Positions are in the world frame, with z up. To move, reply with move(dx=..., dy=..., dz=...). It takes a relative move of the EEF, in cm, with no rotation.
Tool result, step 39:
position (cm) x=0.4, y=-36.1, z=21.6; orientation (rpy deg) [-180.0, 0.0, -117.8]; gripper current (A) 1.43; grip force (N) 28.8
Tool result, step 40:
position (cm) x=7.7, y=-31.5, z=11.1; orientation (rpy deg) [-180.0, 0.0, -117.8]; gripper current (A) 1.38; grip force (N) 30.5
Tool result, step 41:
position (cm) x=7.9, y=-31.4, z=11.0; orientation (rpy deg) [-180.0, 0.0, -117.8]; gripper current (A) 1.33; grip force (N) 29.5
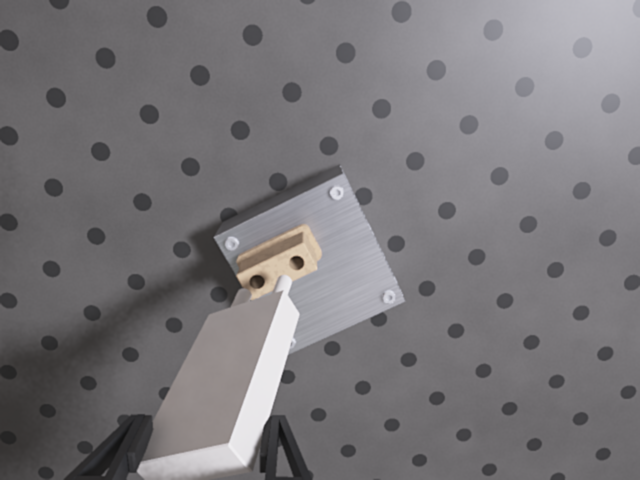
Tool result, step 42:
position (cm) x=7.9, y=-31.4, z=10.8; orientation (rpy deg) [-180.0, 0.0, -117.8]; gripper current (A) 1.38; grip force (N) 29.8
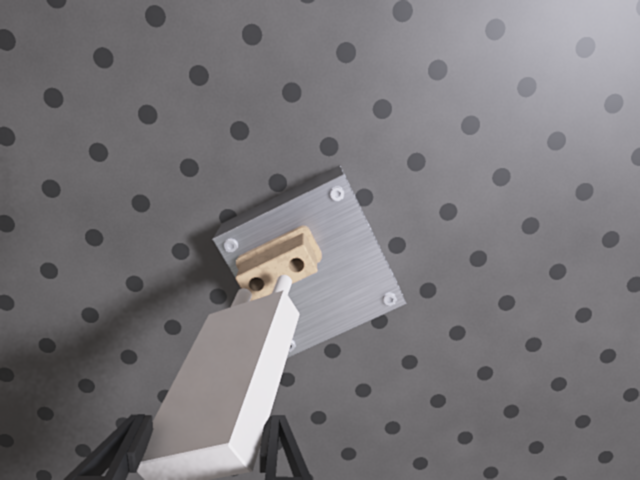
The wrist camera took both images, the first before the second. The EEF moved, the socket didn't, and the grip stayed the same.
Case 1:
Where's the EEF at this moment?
x=7.9, y=-31.4, z=10.8
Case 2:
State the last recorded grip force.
29.8 N
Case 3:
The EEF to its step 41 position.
move(dx=0.0, dy=0.0, dz=0.2)
